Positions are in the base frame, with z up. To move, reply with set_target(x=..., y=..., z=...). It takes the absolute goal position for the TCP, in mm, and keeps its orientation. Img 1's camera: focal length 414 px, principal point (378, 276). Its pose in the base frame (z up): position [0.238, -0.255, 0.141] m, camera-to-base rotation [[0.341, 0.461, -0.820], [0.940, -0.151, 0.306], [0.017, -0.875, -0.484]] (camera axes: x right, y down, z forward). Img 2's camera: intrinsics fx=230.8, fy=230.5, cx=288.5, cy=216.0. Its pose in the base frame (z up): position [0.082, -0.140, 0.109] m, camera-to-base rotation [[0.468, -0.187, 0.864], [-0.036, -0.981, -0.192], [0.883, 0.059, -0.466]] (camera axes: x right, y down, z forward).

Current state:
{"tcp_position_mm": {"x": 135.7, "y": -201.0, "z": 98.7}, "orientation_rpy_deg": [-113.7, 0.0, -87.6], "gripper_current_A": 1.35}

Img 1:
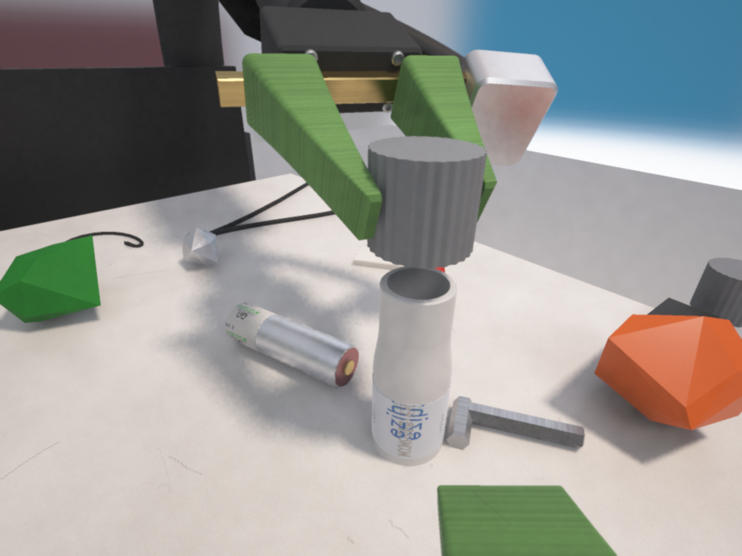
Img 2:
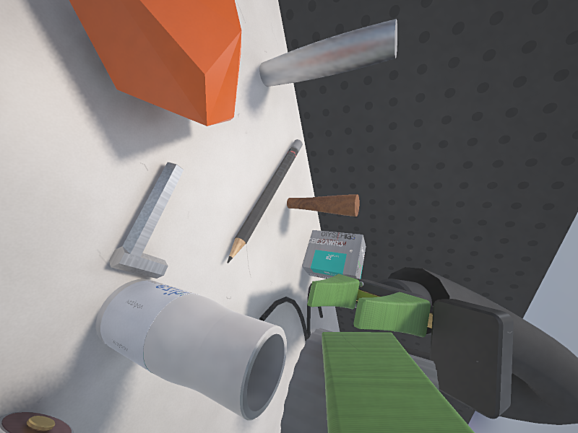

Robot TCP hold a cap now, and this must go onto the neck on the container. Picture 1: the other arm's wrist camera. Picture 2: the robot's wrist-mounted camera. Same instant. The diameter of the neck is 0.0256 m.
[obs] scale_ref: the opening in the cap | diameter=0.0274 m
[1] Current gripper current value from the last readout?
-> 1.35 A
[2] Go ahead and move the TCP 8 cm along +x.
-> set_target(x=215.7, y=-201.0, z=98.7)
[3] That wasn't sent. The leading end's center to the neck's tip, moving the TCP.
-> set_target(x=136.3, y=-200.7, z=84.8)
